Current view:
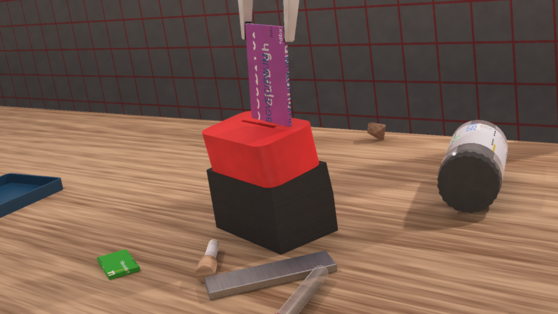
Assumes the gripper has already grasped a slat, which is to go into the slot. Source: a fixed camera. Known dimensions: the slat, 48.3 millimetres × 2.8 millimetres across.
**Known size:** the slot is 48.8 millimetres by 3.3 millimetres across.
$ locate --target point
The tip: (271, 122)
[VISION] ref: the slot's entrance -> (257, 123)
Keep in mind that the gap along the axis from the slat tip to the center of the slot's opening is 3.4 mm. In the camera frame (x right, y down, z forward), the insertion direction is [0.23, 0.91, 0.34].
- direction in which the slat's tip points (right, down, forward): [0.06, 0.96, 0.28]
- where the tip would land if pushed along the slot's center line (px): (272, 125)

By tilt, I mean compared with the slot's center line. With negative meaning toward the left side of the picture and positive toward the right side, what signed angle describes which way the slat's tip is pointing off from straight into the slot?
-10°

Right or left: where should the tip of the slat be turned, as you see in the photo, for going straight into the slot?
right

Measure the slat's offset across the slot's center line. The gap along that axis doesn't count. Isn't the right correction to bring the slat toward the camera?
No

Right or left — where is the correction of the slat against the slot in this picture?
Left

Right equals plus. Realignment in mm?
-10.8 mm
